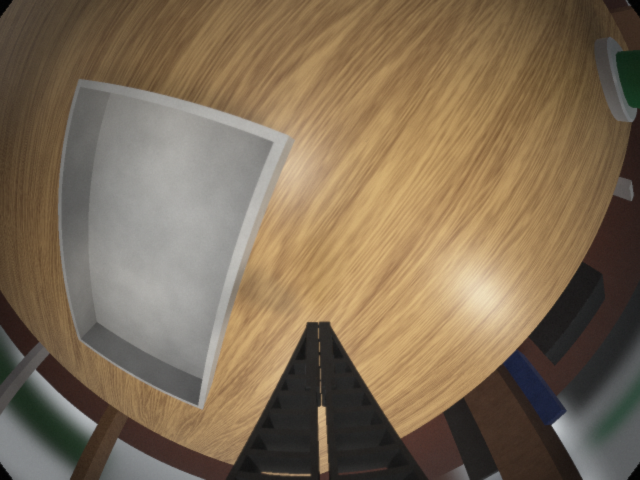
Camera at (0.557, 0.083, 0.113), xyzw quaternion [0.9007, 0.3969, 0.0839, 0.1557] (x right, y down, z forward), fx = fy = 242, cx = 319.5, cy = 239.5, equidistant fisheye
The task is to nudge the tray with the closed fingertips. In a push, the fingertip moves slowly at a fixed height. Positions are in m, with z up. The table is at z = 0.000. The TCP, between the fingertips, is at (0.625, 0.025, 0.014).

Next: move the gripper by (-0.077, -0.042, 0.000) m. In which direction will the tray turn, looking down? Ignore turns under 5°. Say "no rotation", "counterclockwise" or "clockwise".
no rotation

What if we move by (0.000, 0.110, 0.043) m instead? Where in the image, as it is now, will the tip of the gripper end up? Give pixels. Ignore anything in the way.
(548, 225)

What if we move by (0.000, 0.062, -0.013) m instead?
(405, 250)

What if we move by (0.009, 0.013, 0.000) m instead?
(347, 329)
